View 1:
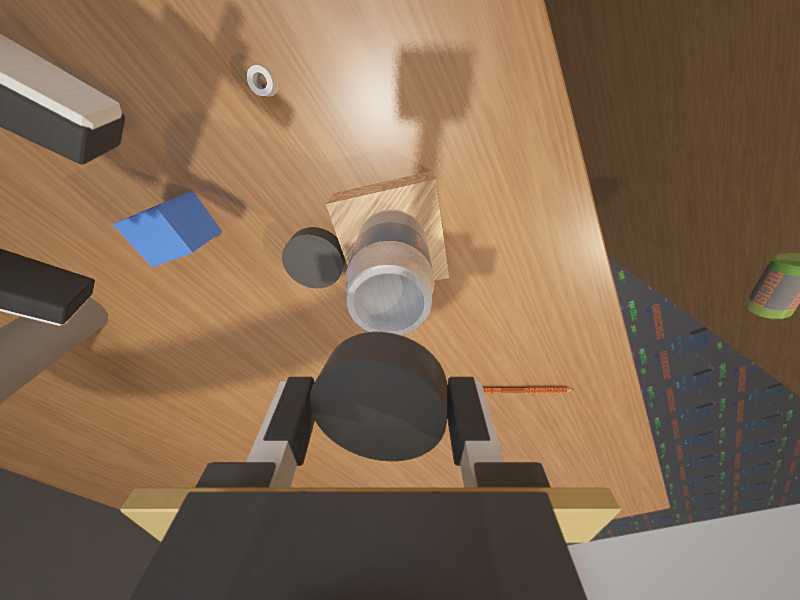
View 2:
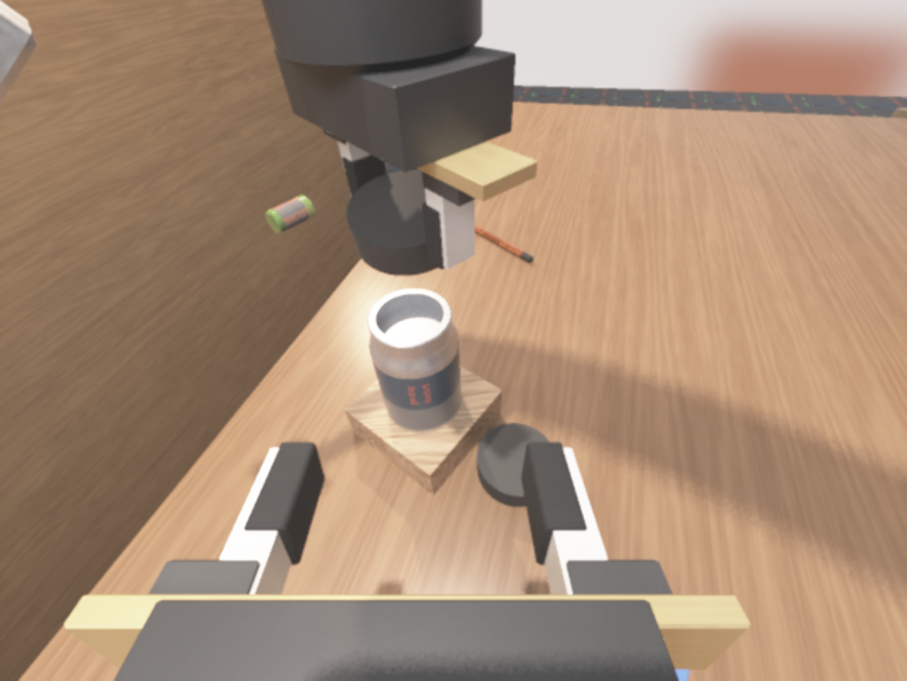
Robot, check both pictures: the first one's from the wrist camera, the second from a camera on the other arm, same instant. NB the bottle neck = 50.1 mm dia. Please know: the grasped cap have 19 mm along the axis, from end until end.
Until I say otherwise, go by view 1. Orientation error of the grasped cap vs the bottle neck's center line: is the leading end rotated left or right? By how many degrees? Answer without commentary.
Right, 9 degrees

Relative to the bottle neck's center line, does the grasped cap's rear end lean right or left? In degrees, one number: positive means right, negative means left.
-9

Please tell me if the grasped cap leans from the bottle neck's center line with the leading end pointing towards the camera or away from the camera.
Away

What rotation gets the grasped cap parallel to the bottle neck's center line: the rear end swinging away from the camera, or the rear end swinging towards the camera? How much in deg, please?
Away, 7 degrees

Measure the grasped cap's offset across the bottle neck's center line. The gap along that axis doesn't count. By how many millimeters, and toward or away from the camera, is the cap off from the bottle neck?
7 mm away from the camera.
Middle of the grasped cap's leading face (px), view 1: (385, 382)
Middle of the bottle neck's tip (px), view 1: (388, 304)
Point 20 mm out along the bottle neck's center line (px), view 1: (387, 326)
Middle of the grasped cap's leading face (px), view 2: (409, 235)
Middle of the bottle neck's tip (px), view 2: (409, 314)
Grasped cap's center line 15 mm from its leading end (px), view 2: (405, 212)
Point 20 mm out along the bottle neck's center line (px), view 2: (405, 288)
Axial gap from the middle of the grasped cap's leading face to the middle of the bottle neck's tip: 0.050 m
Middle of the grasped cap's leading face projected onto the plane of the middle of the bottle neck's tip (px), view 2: (419, 309)
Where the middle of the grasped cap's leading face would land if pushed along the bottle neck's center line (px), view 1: (388, 314)
